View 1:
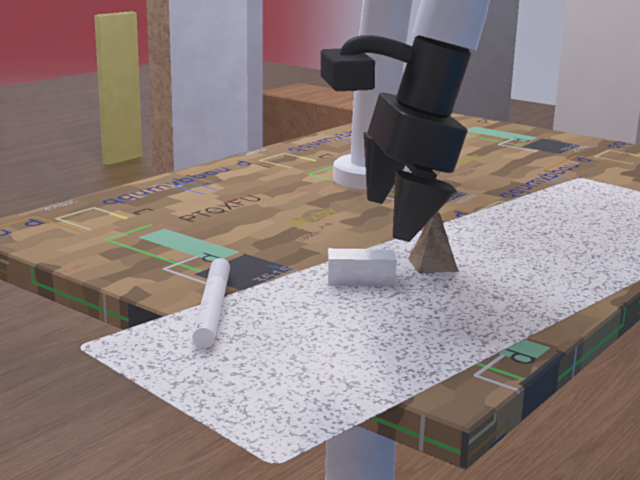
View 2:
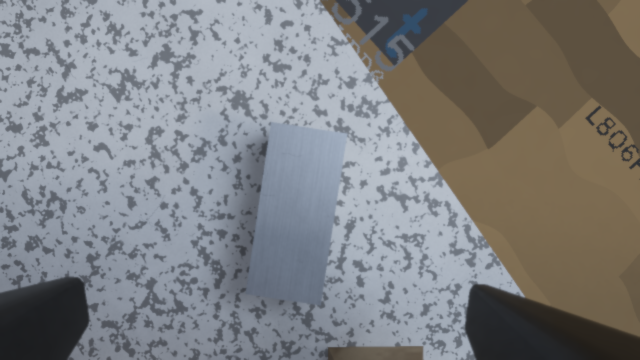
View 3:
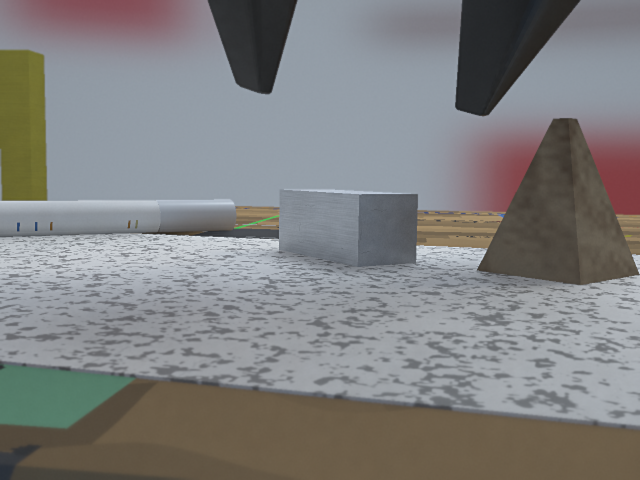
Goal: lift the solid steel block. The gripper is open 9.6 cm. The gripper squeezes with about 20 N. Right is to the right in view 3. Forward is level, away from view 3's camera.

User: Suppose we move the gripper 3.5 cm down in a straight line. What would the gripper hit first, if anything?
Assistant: Nothing
